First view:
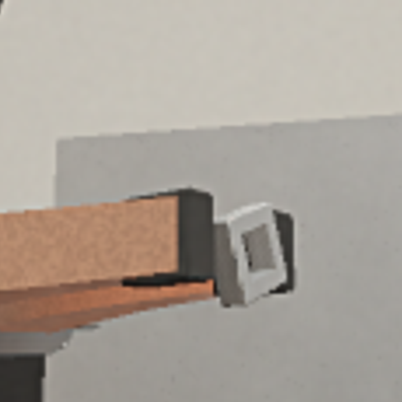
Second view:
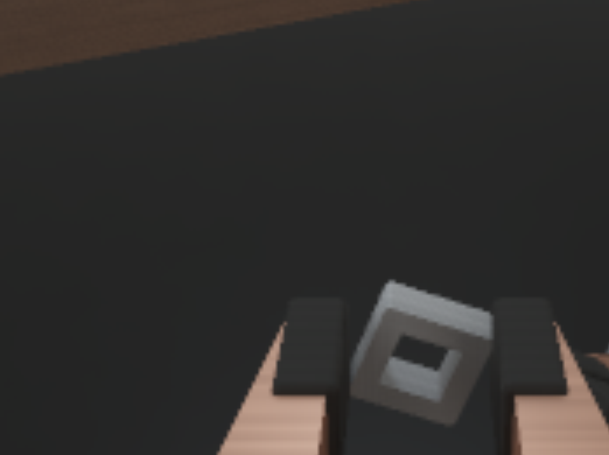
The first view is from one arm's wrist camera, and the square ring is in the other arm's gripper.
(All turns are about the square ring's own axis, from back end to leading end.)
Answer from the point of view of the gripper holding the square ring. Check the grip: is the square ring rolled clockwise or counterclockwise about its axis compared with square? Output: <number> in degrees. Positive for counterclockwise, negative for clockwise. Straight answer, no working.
-21

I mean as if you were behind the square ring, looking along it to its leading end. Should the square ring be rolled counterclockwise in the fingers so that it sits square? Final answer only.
Yes

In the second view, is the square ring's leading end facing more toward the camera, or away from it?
Away
